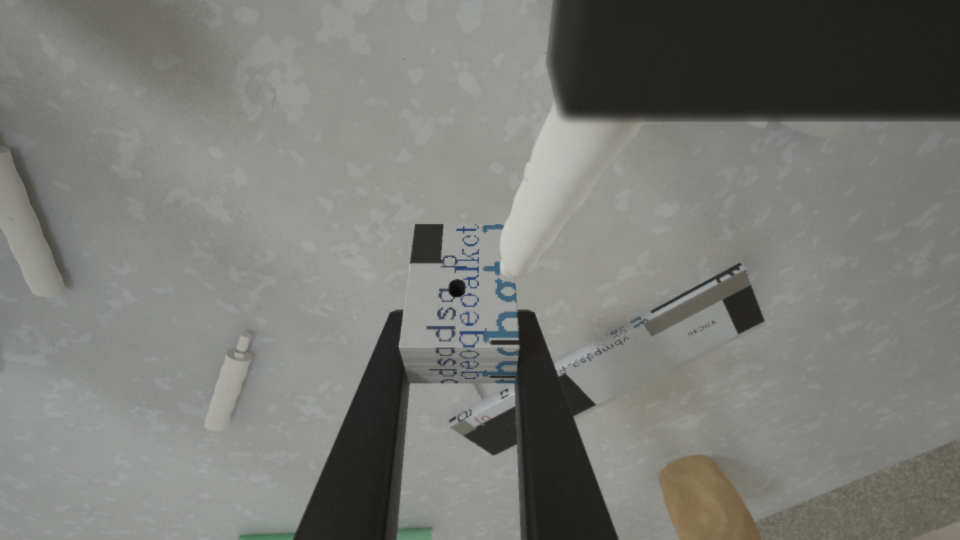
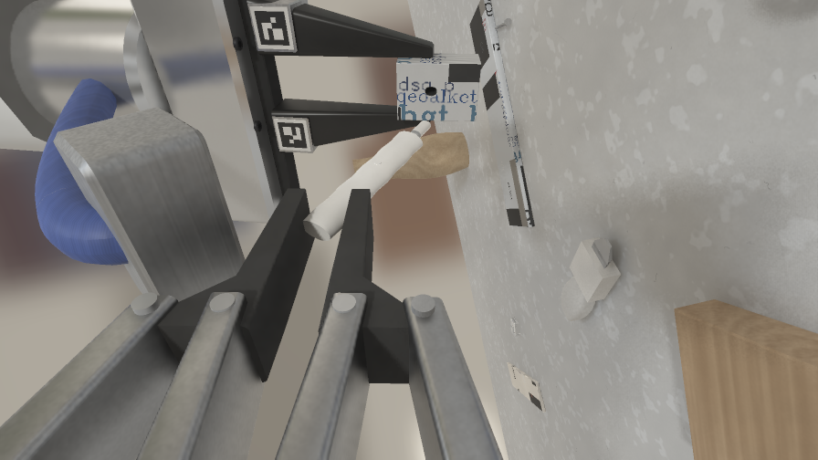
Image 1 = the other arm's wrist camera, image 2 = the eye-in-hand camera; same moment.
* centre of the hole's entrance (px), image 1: (457, 288)
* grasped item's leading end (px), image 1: (508, 266)
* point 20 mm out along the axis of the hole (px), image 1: (452, 219)
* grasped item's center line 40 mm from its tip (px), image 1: (563, 165)
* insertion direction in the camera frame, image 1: [0.00, 0.63, 0.78]
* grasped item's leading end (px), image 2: (426, 124)
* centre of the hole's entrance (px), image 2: (430, 91)
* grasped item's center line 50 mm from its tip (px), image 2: (357, 190)
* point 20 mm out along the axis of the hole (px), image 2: (429, 109)
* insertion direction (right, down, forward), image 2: [0.06, -0.60, 0.80]
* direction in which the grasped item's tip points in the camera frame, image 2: [0.47, -0.59, 0.66]
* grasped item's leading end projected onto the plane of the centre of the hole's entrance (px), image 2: (426, 115)
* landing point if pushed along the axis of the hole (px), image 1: (506, 293)
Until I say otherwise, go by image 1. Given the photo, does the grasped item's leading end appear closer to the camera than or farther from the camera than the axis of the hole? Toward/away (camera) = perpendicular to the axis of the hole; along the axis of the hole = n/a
closer
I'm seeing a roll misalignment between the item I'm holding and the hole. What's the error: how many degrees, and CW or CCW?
6° CW
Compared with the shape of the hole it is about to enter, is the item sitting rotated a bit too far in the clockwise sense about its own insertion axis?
Yes
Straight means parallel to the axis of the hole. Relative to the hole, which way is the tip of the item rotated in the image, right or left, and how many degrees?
Left, 5 degrees
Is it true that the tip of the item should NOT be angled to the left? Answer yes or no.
yes
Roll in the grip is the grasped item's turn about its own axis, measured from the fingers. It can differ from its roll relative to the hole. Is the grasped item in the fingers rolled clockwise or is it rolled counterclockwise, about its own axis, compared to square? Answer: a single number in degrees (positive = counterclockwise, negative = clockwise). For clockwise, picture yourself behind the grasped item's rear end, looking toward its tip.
-5
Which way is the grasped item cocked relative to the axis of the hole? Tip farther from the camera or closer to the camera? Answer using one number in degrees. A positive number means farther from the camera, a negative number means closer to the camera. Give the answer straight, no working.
24
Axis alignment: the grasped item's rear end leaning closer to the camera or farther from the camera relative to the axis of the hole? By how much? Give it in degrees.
closer, 24 deg
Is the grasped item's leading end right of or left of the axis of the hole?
right
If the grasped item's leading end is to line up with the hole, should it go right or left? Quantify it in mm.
left, 10.2 mm
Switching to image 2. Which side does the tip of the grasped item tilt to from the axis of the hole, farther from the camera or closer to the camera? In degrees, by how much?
closer, 6 deg
